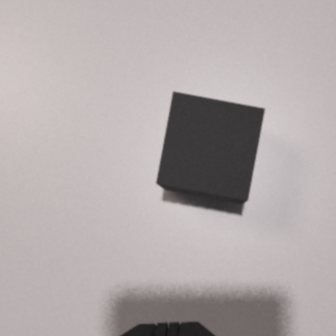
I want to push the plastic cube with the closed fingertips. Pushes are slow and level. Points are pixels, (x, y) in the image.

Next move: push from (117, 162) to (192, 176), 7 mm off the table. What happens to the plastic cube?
It slides, and turns counterclockwise by about 55° (seen from above).
